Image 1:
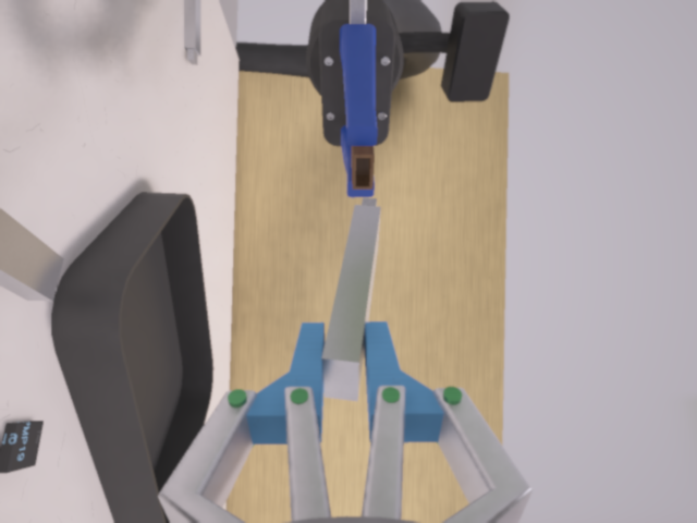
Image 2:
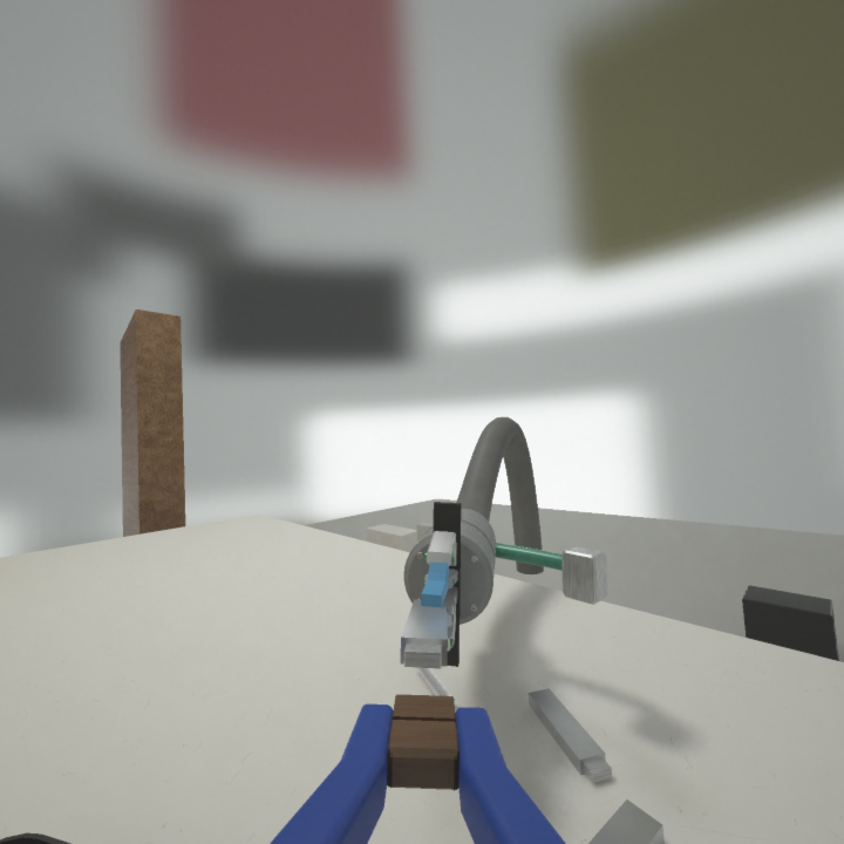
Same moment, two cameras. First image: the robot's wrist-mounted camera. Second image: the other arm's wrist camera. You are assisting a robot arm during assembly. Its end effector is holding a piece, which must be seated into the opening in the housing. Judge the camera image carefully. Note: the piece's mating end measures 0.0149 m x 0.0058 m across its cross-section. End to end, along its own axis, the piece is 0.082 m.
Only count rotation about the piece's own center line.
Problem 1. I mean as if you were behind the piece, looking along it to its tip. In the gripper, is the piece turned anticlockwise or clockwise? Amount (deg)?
0°
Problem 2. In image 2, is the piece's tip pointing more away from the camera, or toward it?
Toward
